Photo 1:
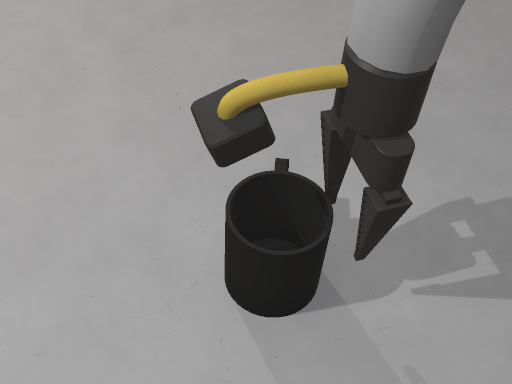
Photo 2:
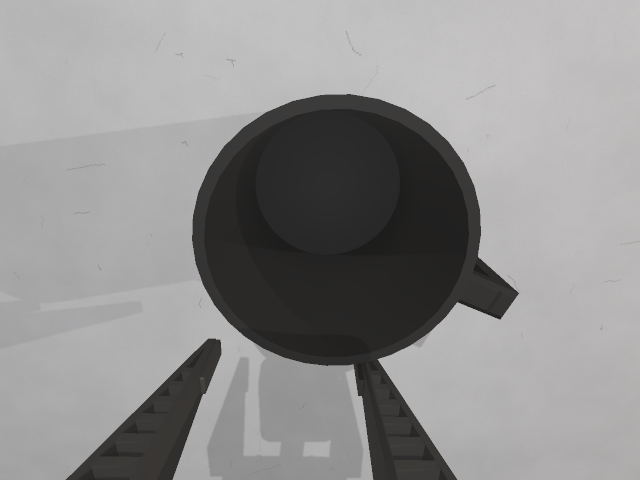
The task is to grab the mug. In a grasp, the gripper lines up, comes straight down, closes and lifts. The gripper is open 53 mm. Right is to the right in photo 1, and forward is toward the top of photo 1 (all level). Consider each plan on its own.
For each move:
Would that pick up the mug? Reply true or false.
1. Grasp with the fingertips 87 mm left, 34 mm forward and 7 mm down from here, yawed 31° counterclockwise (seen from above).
true
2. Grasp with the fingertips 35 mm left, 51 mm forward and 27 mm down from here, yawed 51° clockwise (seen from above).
true
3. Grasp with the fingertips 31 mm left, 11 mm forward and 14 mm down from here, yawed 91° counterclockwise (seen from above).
true
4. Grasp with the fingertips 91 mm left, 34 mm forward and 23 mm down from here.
true
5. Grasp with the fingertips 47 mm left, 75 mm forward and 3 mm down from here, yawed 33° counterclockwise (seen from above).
false
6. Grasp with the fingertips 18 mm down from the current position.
false
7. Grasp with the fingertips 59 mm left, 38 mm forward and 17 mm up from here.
true
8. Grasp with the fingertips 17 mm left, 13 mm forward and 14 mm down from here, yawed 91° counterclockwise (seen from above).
true
